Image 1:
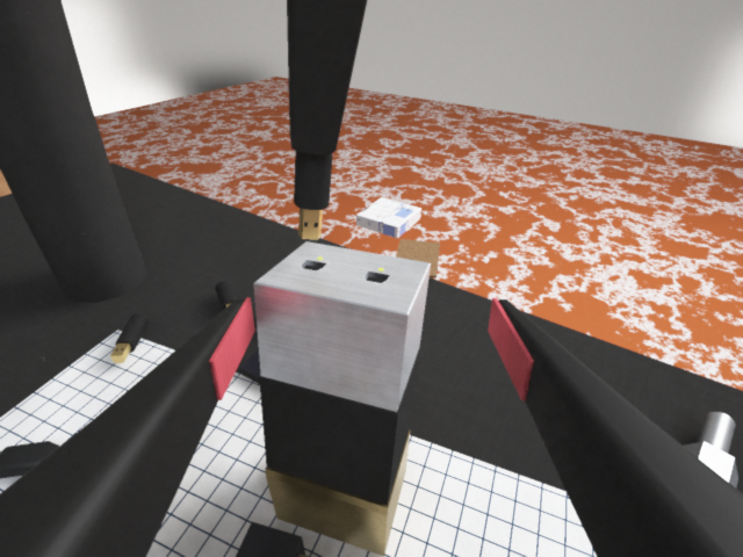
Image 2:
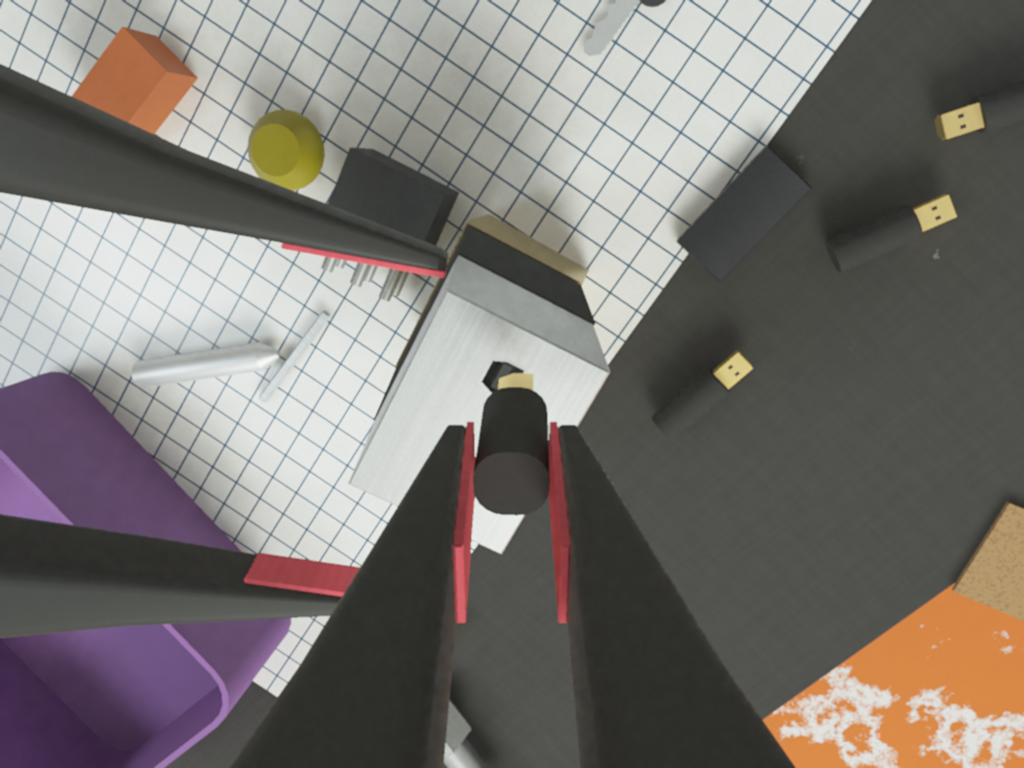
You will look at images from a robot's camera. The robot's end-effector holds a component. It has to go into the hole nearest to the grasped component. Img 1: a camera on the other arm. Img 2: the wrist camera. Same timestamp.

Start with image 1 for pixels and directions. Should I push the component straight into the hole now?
Not yet. Tilt the component's back end 3° to the left, pivoting on its tip. Roll it 28° clockwise, as seen from its back end. Shift the component 1.1 mm to the right and 3.3 mm nearer to the camera. Then slide it straight in.
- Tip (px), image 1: (309, 235)
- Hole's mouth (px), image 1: (313, 265)
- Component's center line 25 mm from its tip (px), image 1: (313, 167)
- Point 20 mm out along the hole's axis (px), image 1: (312, 214)
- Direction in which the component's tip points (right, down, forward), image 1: [-0.12, 0.88, 0.46]
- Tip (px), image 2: (516, 390)
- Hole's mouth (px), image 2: (501, 378)
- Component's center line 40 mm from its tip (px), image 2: (511, 483)
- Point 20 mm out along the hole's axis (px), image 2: (500, 410)
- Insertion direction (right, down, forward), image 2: [0.00, -0.33, 0.94]
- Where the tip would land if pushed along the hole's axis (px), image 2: (516, 374)
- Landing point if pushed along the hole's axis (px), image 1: (309, 261)
